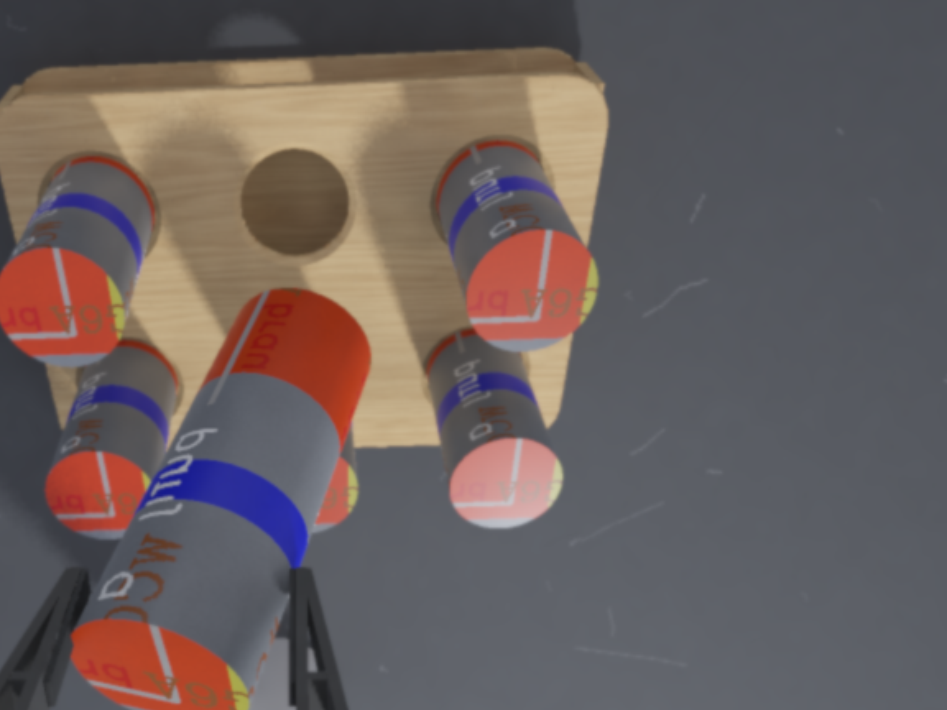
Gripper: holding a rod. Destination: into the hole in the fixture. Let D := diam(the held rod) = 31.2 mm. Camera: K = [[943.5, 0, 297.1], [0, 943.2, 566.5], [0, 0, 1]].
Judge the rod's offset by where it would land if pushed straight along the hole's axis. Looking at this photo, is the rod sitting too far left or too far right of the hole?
It's sitting too far right.
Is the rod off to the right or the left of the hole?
It's off to the right.
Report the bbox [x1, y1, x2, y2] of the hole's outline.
[240, 150, 349, 259]
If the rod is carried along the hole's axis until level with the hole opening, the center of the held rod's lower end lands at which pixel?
(300,196)
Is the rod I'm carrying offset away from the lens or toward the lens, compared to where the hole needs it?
It's offset toward the lens.
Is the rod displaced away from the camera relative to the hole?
No
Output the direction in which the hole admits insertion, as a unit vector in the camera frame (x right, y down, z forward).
[0.00, -0.66, 0.75]
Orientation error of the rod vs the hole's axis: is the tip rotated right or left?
right
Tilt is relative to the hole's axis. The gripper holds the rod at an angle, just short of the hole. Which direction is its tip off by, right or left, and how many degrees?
Right, 16 degrees
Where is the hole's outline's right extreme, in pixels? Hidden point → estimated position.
(349,207)
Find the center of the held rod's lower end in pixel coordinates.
(301,349)
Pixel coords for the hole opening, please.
(294,207)
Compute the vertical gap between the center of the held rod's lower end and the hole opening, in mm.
90 mm
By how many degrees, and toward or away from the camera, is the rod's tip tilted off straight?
10 degrees, toward the camera.
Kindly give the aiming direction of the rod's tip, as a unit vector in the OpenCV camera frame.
[0.27, -0.76, 0.59]
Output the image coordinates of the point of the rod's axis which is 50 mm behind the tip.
(228,516)
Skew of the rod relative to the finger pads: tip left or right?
right
